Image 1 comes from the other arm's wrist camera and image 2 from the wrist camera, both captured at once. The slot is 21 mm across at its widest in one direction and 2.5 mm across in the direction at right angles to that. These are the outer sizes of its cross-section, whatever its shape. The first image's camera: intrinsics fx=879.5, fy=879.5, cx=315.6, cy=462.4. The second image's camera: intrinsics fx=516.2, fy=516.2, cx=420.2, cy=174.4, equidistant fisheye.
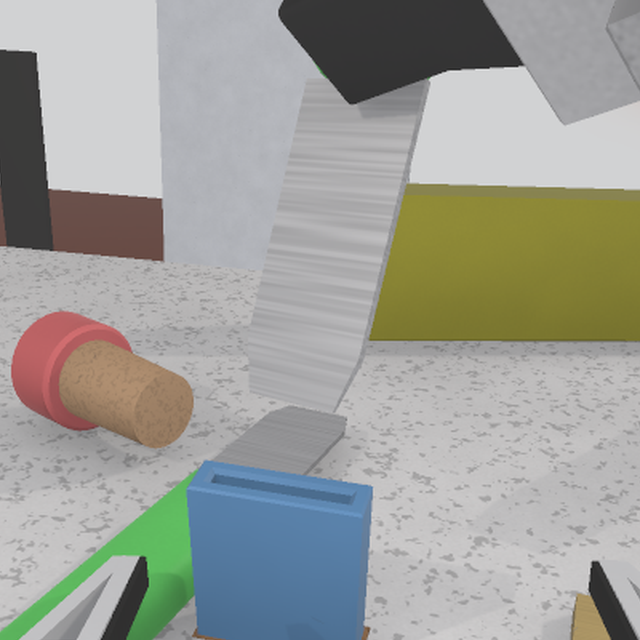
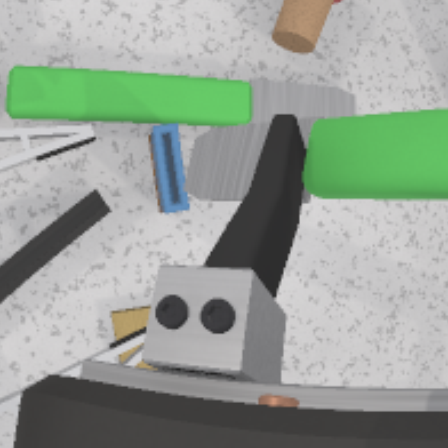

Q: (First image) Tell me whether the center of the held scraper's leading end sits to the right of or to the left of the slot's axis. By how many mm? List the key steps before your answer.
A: Tip at [290, 402], slot at [280, 485]
Gap along the axis ≈ 11.4 mm
Pushed straight in, it lands at [290, 468]
Its miss has a component of 10.4 px to the right
Scale that way ≈ 6.72 px/mm
Offset = 10.4 / 6.72 = 1.5 mm
Answer: 1.5 mm right
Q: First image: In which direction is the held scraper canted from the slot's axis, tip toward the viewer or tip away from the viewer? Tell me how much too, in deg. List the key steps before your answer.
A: If it were straight, the held scraper would be seen about 60° from end-on
It's seen about 89° from end-on
Its back end leans 89 - 60 = 29° away from the viewer, so its tip points toward the viewer
Answer: 29° toward
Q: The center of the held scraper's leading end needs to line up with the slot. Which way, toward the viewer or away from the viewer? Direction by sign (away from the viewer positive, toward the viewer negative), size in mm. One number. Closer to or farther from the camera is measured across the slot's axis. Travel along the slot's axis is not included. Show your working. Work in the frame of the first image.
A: Tip at [290, 402], slot at [280, 485]
Gap along the axis ≈ 11.4 mm
Pushed straight in, it lands at [290, 468]
Its miss has a component of 17.3 px away from the viewer
Scale that way ≈ 3.86 px/mm
Offset = 17.3 / 3.86 = 4.5 mm
Answer: -4.5
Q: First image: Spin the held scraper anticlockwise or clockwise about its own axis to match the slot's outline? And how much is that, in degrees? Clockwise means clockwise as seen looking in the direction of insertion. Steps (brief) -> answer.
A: Across its tip, its midline runs from [250, 392] to [333, 413]
Matched to the slot, that would run from [240, 390] to [341, 415]
So it's rolled about 25° clockwise
Answer: 25° anticlockwise
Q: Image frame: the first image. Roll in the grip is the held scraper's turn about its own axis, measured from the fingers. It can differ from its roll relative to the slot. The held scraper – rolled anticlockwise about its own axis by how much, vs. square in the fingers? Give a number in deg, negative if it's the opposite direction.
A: -15
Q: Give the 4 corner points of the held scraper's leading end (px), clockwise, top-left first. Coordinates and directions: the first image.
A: [249, 392], [252, 392], [334, 414], [331, 413]
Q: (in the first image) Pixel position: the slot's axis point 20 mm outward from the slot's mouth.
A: [279, 364]
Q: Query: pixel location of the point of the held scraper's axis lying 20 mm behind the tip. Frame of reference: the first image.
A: [322, 265]
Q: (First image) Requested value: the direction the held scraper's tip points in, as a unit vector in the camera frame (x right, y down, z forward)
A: [-0.23, 0.97, 0.08]
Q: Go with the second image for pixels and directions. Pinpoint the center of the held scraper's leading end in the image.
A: [189, 164]
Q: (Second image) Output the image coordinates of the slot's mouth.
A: [170, 167]
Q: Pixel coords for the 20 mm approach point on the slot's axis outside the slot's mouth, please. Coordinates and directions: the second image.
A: [175, 164]
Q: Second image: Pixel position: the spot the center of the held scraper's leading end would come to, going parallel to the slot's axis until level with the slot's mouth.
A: [186, 166]
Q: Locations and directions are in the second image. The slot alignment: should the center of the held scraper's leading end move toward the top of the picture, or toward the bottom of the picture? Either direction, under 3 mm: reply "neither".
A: neither
